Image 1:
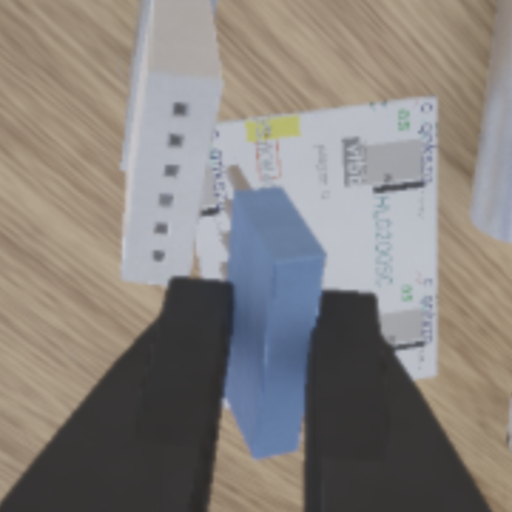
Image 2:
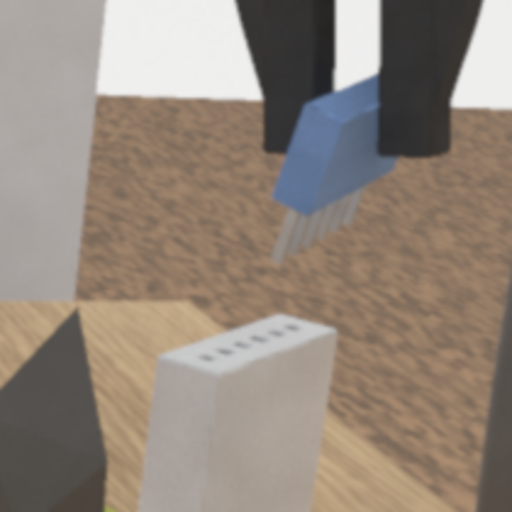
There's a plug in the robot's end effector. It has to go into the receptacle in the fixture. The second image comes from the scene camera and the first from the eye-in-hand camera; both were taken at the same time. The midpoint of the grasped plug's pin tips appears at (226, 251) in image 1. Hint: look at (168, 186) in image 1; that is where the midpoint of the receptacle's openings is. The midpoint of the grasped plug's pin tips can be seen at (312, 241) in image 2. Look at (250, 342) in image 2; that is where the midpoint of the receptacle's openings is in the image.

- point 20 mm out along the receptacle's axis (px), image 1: (170, 258)
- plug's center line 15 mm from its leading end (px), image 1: (262, 320)
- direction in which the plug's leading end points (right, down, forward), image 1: [-0.39, -0.50, 0.78]
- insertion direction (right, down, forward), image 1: [-0.17, -0.45, 0.88]
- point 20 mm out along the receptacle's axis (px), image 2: (268, 213)
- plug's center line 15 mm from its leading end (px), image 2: (347, 148)
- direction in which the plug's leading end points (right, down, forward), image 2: [-0.26, 0.83, 0.49]
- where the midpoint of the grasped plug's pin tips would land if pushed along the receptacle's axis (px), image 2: (296, 353)
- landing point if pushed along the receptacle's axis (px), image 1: (218, 189)
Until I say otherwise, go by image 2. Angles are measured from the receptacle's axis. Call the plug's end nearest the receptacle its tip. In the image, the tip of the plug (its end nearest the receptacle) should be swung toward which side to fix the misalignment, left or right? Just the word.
right
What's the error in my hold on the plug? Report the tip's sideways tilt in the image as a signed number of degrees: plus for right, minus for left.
-11°
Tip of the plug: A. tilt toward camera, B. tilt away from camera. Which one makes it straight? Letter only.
A
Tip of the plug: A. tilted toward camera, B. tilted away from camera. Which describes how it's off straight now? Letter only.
B
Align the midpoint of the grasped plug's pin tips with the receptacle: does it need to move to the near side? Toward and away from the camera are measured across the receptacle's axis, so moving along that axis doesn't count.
no
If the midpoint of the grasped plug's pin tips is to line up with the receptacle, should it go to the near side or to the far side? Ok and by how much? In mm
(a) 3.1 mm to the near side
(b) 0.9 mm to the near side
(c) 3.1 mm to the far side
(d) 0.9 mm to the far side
c
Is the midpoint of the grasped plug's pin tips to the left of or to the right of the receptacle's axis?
right
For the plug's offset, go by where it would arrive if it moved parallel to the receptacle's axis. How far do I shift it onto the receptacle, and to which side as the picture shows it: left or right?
6.9 mm to the left
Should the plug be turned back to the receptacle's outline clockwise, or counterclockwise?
clockwise
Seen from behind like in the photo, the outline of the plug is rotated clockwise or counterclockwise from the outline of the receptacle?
counterclockwise
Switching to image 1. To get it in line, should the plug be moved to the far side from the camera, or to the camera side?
To the camera side, 1.1 mm.
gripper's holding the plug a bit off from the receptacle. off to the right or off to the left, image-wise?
to the right
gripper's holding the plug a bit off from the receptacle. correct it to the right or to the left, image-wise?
to the left
